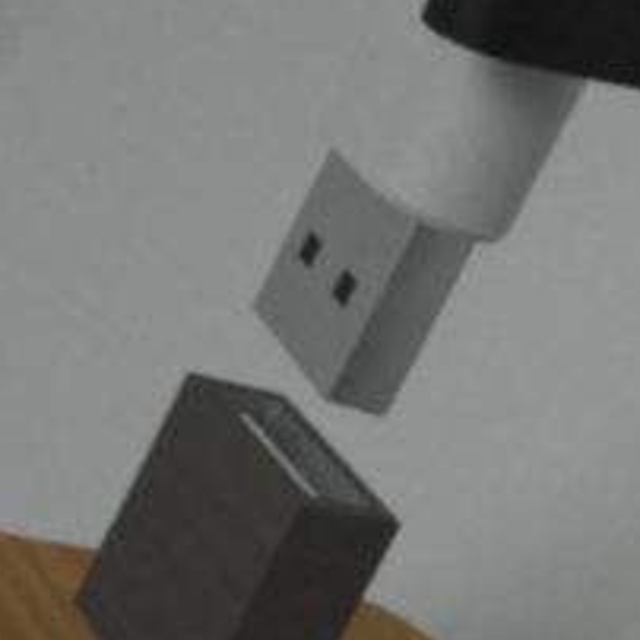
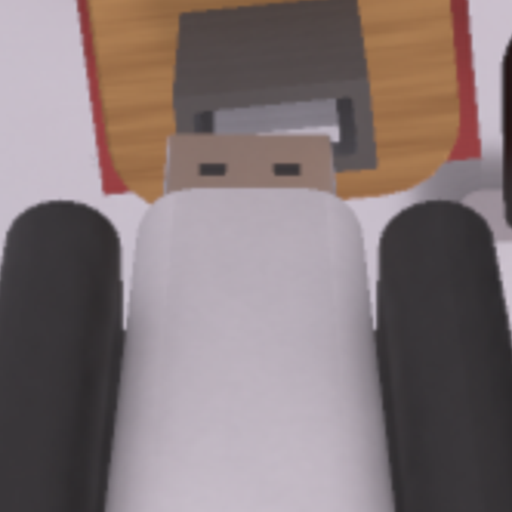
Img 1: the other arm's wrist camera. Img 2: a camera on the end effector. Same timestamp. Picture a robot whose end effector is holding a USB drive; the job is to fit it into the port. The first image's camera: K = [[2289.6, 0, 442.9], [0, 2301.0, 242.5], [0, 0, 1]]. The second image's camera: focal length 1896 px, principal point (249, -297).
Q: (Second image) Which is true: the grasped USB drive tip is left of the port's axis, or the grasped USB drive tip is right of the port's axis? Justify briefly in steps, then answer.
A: Leading end at (249, 161), port at (275, 133)
Gap along the axis ≈ 4.7 mm
Pushed straight in, it lands at (249, 132)
Its miss has a component of 25.8 px left
Scale that way ≈ 13.15 px/mm
Offset = 25.8 / 13.15 = 2.0 mm
=> left

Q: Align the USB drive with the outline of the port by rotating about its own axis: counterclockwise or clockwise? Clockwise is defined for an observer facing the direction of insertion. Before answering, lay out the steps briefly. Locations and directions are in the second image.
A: Across its leading end, its midline runs from (168, 161) to (331, 161)
Matched to the port, that would run from (168, 169) to (330, 153)
So it's rolled about 6° clockwise
=> counterclockwise
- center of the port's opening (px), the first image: (292, 445)
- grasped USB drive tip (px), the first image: (315, 362)
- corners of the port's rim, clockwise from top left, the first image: (215, 386), (277, 401), (372, 507), (308, 494)
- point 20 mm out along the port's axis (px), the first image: (446, 146)
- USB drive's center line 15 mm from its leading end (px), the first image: (430, 139)
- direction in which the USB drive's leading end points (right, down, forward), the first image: [-0.45, 0.87, 0.22]
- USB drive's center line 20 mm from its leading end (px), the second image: (249, 308)
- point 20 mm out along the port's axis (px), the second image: (279, 270)
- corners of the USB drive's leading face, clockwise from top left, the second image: (168, 133), (331, 133), (330, 189), (168, 189)
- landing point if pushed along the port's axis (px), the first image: (281, 429)
